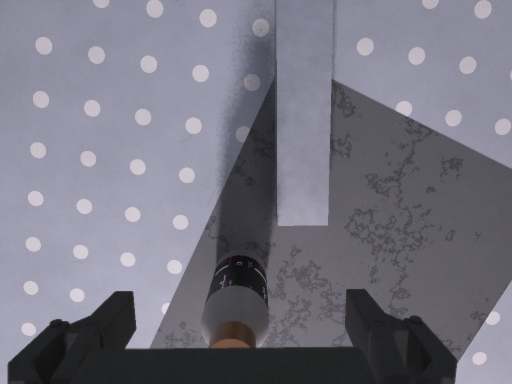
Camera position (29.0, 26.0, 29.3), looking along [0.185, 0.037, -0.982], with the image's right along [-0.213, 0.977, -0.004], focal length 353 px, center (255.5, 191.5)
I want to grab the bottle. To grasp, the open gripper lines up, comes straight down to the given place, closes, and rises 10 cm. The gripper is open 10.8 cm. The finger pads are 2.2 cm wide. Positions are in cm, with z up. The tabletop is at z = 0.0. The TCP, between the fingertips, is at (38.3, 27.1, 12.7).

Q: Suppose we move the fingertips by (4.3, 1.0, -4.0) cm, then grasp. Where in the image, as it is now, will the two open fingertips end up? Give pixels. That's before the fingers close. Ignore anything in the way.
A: (160, 341) and (327, 339)

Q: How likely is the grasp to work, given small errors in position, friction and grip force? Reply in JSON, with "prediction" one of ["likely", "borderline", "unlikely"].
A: {"prediction": "likely"}

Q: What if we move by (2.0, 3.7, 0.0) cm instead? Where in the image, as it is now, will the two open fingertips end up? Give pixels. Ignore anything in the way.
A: (199, 358) and (404, 356)

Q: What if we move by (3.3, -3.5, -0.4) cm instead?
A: (62, 349) and (263, 347)

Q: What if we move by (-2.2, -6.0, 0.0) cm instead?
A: (21, 246) and (239, 244)

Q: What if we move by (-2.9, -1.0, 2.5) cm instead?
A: (101, 274) and (354, 272)

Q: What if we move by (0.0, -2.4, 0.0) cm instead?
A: (87, 301) and (299, 299)

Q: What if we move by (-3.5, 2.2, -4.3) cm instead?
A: (202, 230) and (377, 228)

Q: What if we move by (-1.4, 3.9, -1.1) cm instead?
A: (216, 291) and (416, 289)
